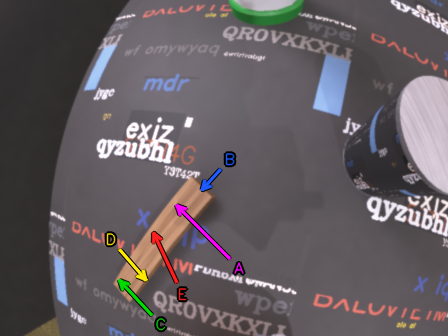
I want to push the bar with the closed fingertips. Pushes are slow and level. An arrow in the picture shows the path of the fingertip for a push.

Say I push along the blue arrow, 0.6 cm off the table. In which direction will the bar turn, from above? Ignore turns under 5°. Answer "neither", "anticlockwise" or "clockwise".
neither
